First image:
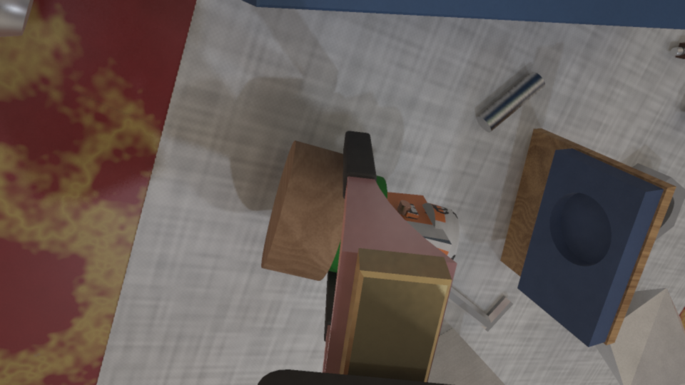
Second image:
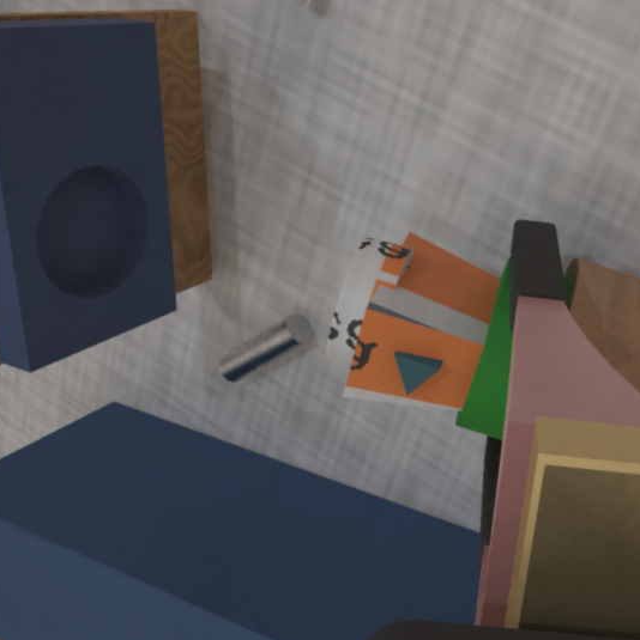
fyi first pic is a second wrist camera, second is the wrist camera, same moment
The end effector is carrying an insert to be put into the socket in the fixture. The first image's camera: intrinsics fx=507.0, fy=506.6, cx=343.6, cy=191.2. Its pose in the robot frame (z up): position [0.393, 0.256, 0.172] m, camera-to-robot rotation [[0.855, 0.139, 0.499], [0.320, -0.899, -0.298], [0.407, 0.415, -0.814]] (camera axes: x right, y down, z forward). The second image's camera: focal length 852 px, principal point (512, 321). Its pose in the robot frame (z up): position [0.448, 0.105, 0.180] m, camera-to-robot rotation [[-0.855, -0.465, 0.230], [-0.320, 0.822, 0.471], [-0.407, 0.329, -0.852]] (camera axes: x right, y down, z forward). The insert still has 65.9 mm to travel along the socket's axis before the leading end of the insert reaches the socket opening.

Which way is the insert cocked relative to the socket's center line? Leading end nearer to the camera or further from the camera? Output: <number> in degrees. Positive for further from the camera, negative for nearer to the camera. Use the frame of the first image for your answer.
-9
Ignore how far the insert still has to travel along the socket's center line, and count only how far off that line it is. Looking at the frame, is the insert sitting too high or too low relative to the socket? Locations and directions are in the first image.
Too high
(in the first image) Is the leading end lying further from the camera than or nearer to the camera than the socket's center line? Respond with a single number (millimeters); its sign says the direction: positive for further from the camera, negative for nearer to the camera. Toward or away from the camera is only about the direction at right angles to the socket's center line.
1.9
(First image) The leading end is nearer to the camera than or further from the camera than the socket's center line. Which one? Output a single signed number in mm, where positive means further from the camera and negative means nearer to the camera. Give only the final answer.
1.9
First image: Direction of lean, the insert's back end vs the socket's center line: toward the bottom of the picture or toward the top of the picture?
up
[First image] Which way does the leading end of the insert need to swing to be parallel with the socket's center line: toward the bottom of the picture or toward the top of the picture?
up
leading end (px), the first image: (442, 245)
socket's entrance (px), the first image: (578, 229)
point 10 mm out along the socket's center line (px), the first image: (560, 232)
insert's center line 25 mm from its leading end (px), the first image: (379, 229)
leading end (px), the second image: (348, 297)
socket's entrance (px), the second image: (96, 232)
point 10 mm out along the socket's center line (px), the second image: (129, 241)
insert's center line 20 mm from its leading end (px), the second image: (440, 327)
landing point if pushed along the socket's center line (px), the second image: (109, 234)
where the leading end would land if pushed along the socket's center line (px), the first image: (573, 222)
